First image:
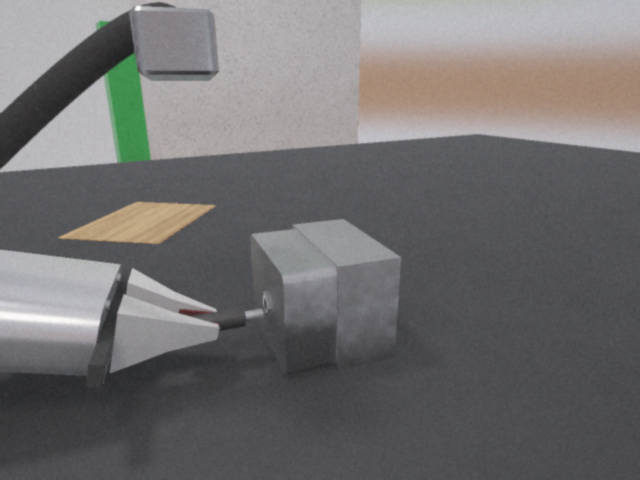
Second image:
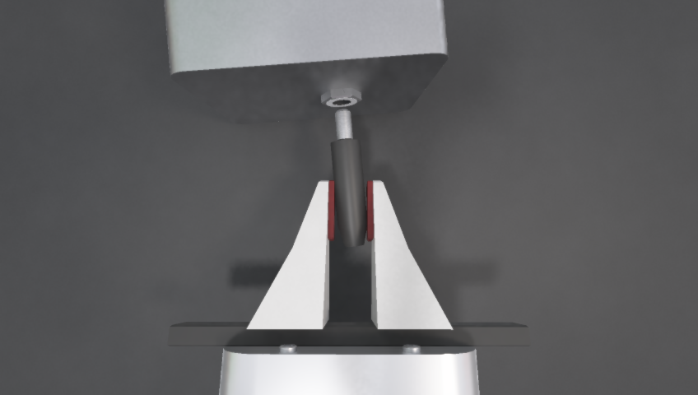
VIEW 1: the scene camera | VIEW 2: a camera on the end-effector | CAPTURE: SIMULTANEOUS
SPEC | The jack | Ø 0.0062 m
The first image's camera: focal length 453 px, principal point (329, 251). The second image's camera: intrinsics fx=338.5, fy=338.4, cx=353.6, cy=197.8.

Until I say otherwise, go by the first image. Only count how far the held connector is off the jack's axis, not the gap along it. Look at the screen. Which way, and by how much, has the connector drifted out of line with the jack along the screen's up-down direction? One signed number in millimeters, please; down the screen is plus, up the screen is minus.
+5.0 mm
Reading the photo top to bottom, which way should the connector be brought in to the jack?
Toward the top
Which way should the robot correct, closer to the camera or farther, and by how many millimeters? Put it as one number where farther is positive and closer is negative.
-2.4 mm
